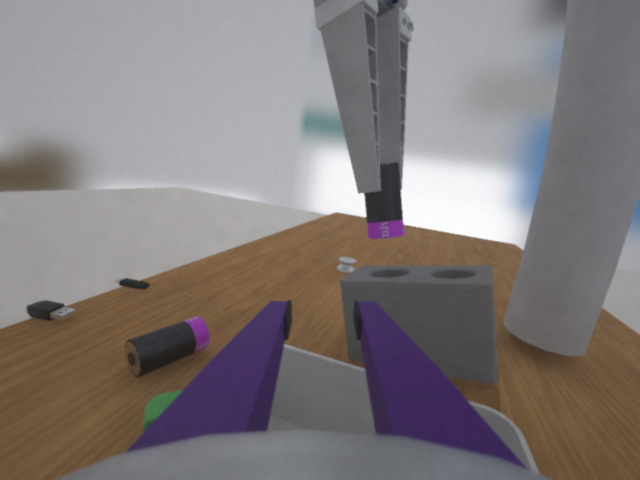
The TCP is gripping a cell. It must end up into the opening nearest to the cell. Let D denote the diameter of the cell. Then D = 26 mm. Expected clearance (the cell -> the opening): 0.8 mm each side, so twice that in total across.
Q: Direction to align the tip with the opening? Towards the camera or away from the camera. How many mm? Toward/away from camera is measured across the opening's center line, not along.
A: Unclear from this view: probably between 5.0 mm towards and 8.0 mm away. A closer look or another angle would help.

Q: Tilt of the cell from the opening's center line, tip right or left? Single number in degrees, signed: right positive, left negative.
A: 0

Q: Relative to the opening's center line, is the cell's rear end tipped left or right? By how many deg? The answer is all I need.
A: 0°

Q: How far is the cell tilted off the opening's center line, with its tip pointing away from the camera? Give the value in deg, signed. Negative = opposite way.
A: 0
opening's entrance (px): (389, 272)
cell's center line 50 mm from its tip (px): (380, 166)
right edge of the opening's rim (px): (408, 271)
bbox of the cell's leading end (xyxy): [368, 233, 404, 239]
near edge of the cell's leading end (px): (386, 238)
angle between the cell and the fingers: 0°
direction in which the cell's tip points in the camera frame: [0.11, 0.99, 0.11]
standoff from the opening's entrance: 26.6 mm
